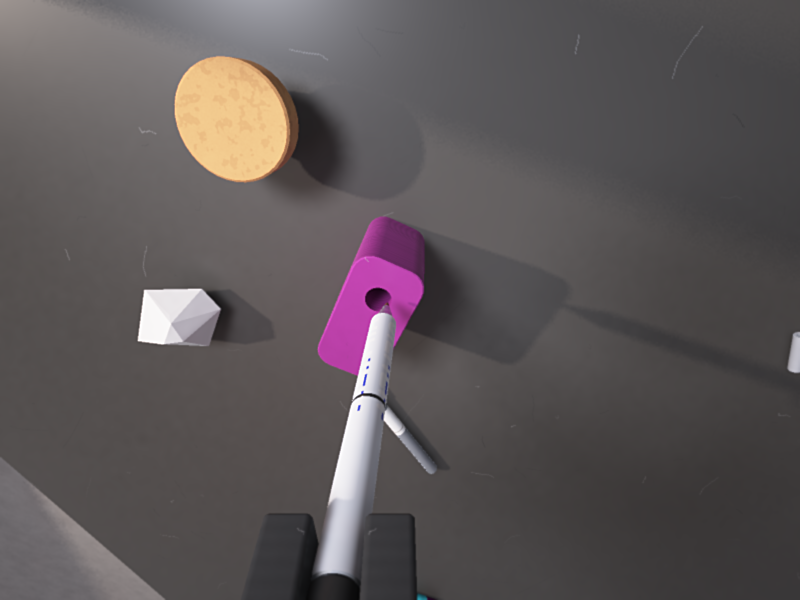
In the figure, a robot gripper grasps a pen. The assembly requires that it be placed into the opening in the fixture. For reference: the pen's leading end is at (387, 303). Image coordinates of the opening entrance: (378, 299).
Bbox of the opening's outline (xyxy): [364, 287, 391, 311]
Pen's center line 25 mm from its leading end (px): (381, 336)
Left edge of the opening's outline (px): (364, 297)
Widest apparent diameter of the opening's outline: 27 px
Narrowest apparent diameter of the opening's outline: 24 px
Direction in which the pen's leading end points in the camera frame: [0.06, -0.47, 0.88]
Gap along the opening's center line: 6 mm
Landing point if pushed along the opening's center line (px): (388, 296)
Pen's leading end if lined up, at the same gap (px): (376, 306)
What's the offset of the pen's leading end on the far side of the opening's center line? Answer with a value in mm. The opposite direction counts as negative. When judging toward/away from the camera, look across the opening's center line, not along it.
-3
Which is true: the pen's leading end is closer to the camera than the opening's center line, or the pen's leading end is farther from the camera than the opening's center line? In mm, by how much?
3 mm closer
